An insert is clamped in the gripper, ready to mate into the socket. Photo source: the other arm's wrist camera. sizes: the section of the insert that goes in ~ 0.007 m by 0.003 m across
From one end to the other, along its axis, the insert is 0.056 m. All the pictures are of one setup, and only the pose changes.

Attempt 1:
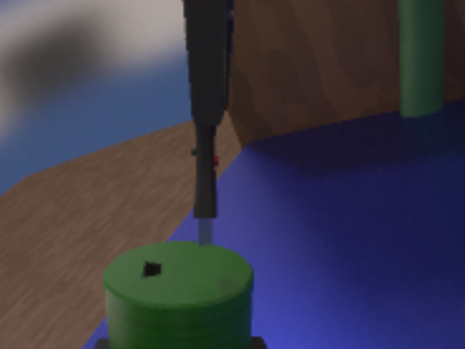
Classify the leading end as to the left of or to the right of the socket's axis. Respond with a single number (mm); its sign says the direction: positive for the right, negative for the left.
12.1
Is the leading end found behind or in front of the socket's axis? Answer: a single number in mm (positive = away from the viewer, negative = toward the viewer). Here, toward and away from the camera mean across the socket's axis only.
-0.8
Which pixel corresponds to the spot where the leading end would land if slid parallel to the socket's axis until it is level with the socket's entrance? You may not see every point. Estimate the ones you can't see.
[205, 269]
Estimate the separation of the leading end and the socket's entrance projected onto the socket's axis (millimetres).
7.1 mm

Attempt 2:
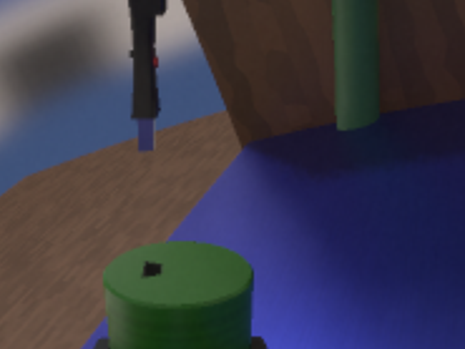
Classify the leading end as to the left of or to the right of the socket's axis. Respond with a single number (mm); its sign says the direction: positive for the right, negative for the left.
0.0
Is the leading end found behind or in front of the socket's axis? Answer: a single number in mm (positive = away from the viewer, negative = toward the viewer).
0.0
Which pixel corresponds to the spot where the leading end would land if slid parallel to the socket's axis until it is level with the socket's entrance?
[152, 269]
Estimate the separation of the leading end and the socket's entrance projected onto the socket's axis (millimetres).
28.2 mm

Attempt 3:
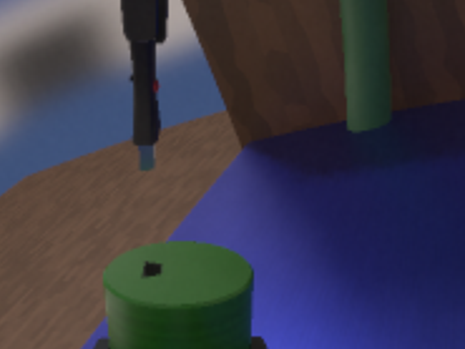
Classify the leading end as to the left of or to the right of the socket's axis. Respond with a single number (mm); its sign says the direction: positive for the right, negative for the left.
0.1
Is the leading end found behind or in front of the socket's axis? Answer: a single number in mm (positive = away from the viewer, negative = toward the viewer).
4.8
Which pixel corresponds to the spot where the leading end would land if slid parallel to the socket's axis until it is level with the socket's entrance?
[152, 260]
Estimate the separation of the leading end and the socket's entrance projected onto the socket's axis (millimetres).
23.2 mm

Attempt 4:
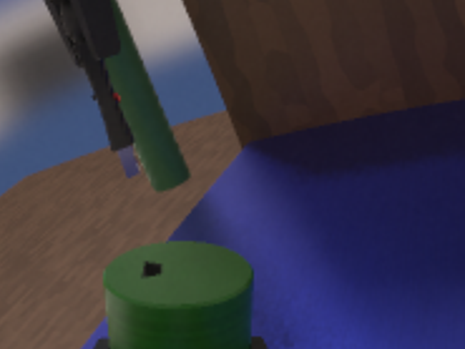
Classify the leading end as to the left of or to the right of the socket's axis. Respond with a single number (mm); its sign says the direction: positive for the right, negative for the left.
-3.2
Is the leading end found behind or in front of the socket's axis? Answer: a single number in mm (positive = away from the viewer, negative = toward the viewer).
11.8
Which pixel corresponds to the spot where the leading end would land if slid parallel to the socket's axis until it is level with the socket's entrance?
[138, 249]
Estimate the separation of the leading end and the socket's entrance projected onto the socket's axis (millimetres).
19.4 mm
